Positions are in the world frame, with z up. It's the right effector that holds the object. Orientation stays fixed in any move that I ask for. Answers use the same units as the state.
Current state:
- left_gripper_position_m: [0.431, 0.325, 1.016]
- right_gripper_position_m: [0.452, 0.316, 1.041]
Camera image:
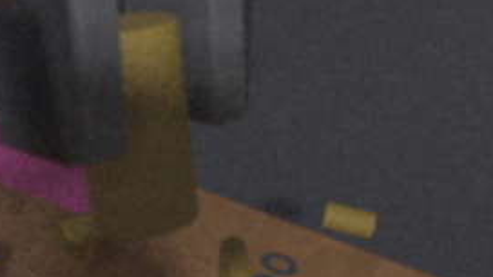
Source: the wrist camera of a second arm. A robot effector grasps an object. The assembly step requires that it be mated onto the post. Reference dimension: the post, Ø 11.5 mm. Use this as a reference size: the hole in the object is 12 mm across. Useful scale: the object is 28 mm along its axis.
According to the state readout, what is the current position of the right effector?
[0.452, 0.316, 1.041]
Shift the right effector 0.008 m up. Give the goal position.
[0.452, 0.316, 1.049]
